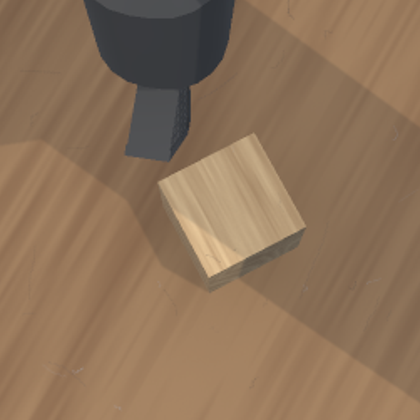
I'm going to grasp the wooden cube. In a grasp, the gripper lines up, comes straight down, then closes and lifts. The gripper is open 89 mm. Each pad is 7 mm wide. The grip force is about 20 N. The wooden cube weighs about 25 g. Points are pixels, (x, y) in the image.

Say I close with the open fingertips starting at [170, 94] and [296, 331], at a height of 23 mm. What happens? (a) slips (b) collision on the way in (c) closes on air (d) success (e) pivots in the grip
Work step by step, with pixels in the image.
Way in: clear.
The fingers overlap it by 11 mm from their tips.
Width at the pads: 34 mm
Once gripped, the pads press on it head-on.
Weight: about 25 g
Center of mass: [231, 216], 0 mm horizontally from the middle of where it's gripped
The pads can hold that.
Answer: d
